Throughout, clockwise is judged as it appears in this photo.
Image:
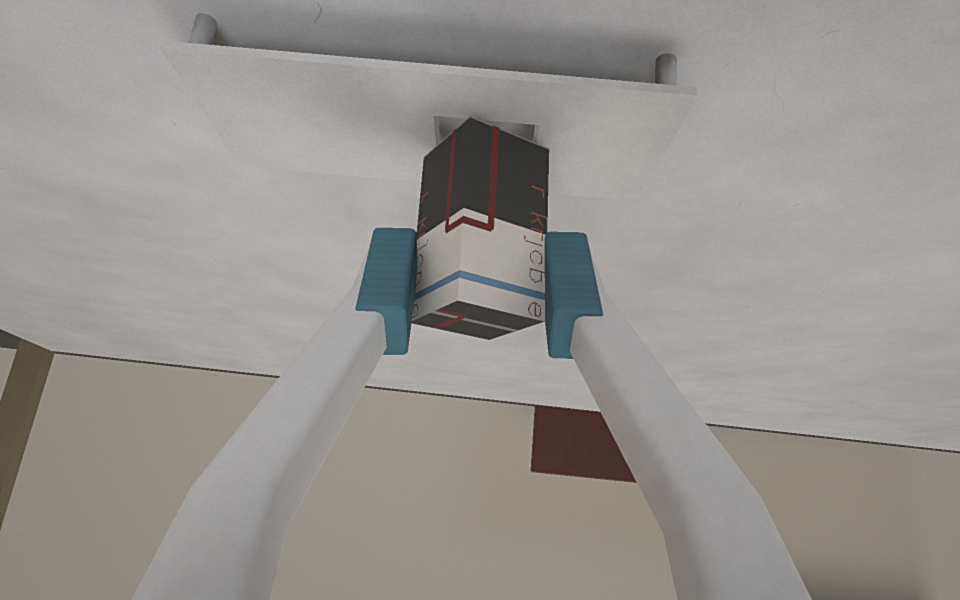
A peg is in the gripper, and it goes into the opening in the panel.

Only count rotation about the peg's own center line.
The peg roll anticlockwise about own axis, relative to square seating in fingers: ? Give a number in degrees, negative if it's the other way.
-31.4
